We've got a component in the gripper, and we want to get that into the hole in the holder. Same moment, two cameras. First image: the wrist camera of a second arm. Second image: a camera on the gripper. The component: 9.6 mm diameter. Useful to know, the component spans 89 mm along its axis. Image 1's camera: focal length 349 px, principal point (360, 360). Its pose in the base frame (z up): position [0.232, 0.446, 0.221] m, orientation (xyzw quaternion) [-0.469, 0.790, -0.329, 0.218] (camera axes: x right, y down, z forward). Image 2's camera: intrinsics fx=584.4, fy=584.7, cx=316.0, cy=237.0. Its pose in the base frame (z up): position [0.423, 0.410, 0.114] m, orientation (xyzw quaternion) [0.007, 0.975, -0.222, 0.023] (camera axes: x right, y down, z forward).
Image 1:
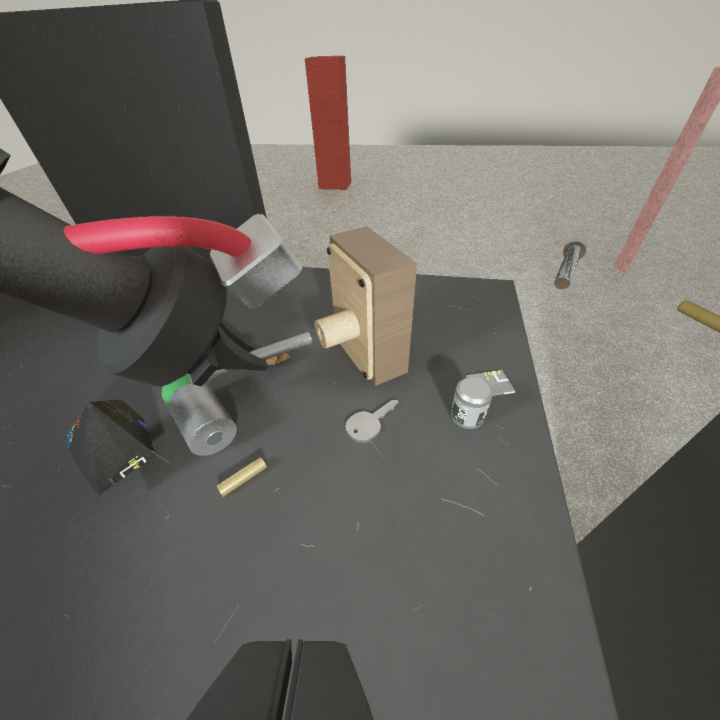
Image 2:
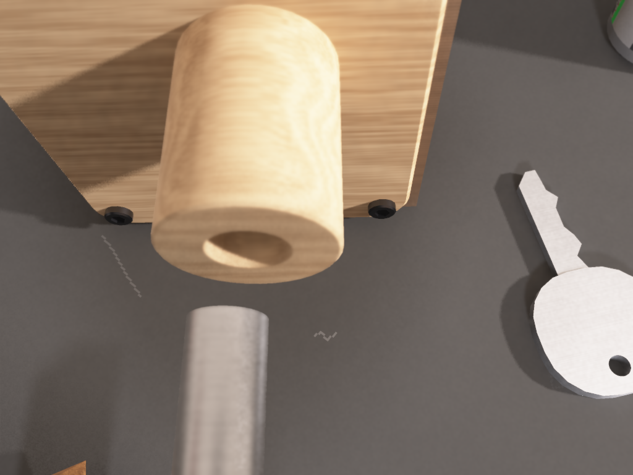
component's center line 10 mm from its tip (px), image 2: (222, 406)

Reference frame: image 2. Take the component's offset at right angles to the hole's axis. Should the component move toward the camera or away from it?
toward

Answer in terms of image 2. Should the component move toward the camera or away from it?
toward
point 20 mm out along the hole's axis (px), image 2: (239, 421)

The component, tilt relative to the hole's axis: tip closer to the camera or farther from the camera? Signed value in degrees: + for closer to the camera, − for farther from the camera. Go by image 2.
0
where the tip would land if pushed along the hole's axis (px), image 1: (319, 334)
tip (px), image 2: (228, 319)

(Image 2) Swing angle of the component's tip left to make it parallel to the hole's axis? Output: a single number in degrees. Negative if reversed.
0
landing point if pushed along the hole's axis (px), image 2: (232, 255)
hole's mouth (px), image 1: (320, 334)
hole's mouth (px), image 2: (248, 250)
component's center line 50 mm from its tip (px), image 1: (246, 359)
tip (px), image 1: (309, 337)
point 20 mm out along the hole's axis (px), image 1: (296, 343)
